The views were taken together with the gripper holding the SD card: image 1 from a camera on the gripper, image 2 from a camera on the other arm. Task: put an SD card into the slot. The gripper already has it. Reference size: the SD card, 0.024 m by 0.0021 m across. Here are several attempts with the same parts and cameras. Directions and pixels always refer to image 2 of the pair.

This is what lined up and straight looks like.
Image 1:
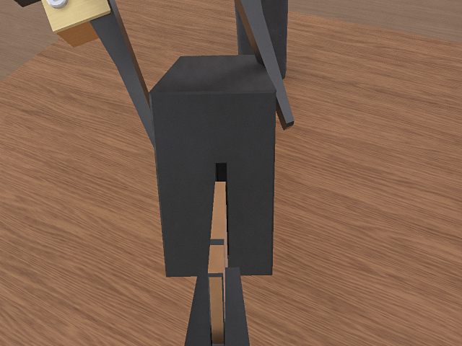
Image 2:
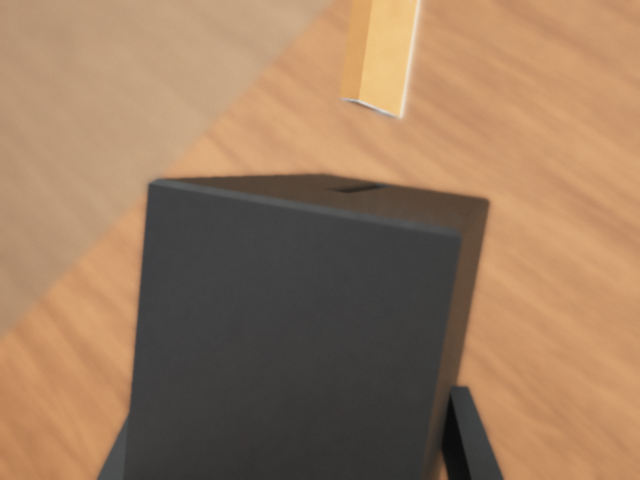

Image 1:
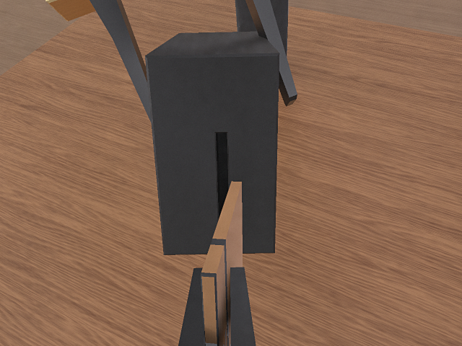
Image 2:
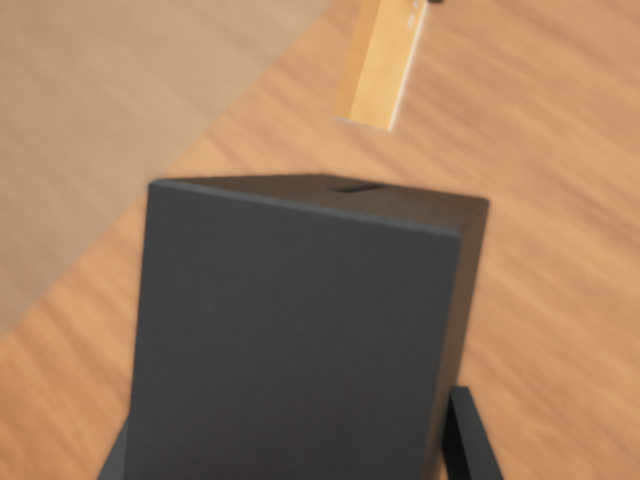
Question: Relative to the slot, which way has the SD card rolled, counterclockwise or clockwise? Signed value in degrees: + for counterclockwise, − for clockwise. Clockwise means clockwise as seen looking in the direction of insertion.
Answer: 0
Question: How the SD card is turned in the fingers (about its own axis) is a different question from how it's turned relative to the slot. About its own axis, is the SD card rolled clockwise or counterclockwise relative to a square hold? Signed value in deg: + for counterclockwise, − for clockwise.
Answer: 0
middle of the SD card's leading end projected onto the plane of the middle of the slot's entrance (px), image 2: (356, 182)

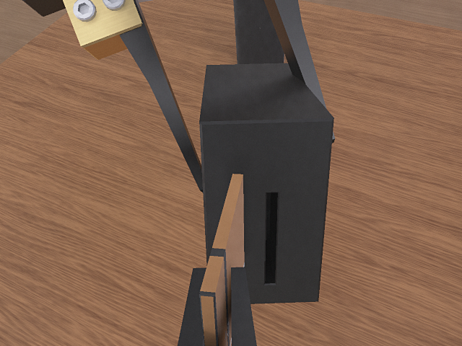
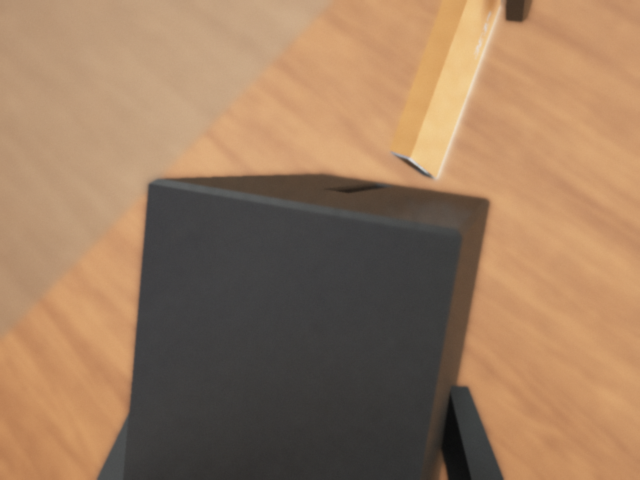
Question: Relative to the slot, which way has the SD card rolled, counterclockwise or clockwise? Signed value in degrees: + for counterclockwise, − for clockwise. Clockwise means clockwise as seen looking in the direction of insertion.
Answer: 0
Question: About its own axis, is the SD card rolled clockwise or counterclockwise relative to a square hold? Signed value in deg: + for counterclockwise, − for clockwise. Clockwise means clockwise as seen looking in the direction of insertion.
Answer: 0
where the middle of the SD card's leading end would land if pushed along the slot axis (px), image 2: (412, 199)

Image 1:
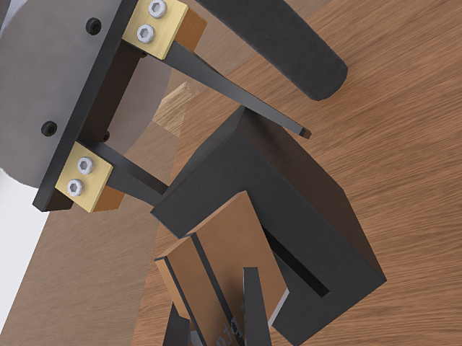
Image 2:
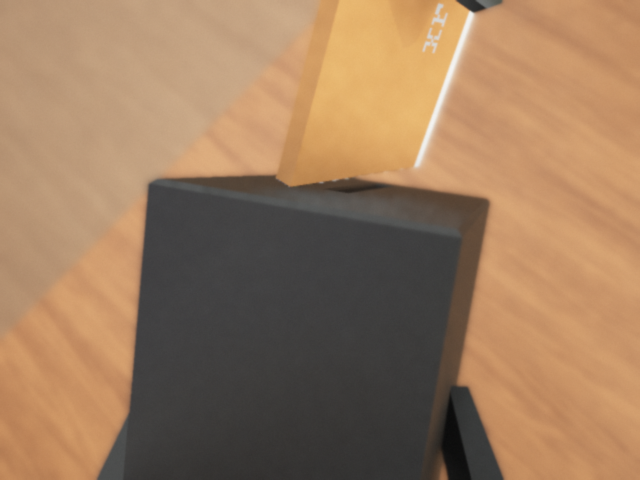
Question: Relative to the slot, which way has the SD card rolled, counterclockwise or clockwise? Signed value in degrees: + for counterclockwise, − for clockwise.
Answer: -20
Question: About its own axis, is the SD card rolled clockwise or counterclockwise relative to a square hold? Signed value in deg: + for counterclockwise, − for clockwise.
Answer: +24
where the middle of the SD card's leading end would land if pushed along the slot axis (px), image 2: (353, 190)

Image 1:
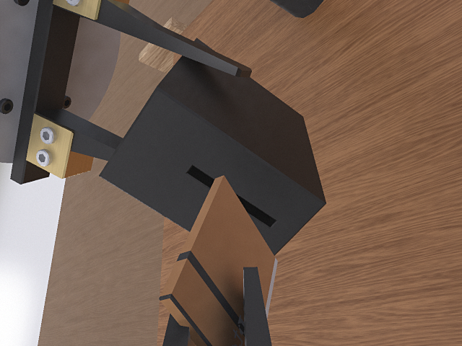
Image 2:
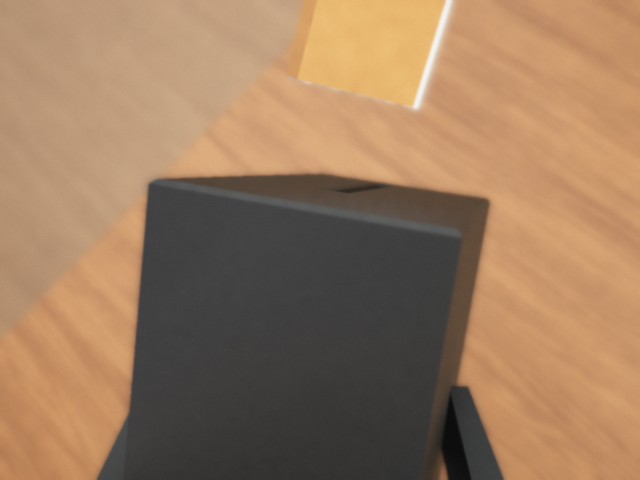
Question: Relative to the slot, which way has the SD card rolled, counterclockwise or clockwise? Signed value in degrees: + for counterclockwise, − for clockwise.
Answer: -25
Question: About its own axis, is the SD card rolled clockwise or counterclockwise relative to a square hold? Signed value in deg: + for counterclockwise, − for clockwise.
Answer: +29
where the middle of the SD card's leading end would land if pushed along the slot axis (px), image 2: (346, 182)

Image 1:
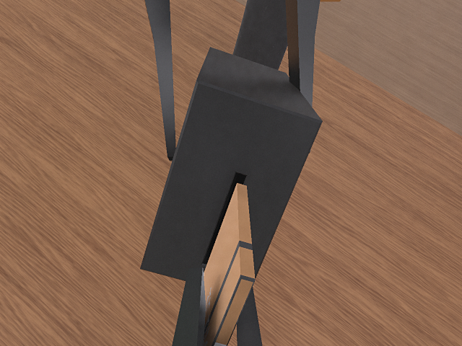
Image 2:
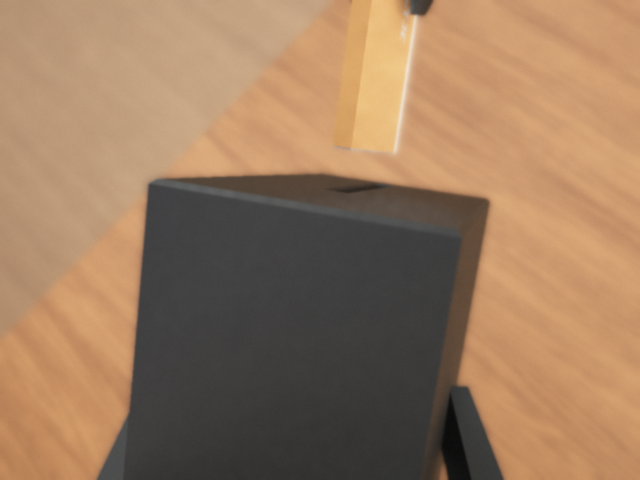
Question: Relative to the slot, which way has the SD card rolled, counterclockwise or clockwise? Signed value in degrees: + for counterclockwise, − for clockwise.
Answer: 0
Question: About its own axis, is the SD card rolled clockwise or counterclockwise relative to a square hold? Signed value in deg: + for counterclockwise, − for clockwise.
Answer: -20
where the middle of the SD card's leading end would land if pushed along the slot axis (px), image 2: (363, 187)
